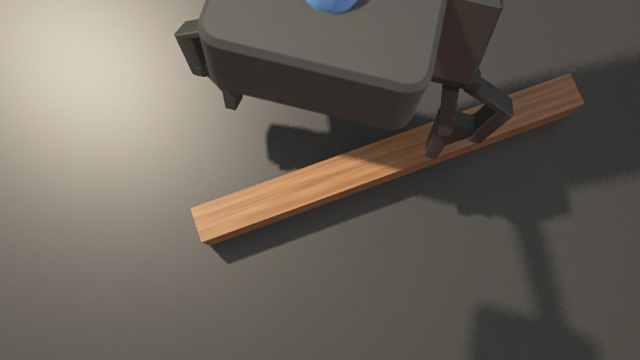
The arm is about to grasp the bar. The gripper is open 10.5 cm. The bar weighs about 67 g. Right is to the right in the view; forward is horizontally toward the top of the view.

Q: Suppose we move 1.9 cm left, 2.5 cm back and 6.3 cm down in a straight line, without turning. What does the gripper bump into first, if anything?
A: The bar
